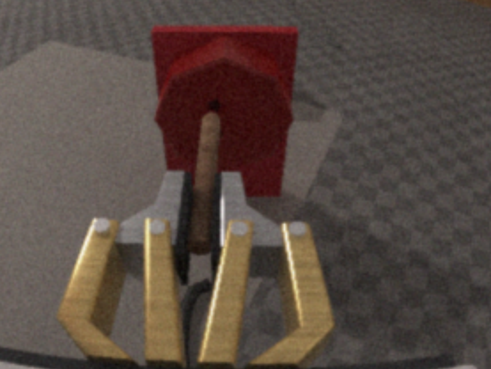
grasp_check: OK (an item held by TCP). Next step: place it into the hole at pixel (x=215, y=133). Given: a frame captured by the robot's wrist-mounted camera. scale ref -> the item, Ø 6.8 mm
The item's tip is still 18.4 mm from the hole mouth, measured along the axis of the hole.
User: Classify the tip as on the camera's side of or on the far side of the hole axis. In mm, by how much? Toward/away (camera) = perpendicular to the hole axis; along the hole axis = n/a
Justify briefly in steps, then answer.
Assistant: Tip at (211, 115), hole at (215, 133)
Gap along the axis ≈ 18.4 mm
Pushed straight in, it lands at (213, 90)
Its miss has a component of 43.4 px towards the camera
Scale that way ≈ 1.83 px/mm
Offset = 43.4 / 1.83 = 23.7 mm
=> Camera's side, 23.7 mm
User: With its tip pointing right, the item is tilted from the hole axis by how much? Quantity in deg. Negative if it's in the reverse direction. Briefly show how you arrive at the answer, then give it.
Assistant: Tip at (211, 115)
50 mm back along its center line: (203, 208)
If it were straight, that would be at (204, 212)
The difference has a component of 1.9 px left
At about 3.3 px/mm, that's 1.9 / 3.3 = 0.6 mm
Its rear end leans asin(0.6 / 50) = 1° that way, so its tip points right
=> 1
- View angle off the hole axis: 38°
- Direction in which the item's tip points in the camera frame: [0.02, -0.63, 0.77]
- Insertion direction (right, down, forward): [0.01, -0.66, 0.75]
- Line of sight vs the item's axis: 34°
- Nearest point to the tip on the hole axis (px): (213, 160)
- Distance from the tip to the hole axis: 23.7 mm
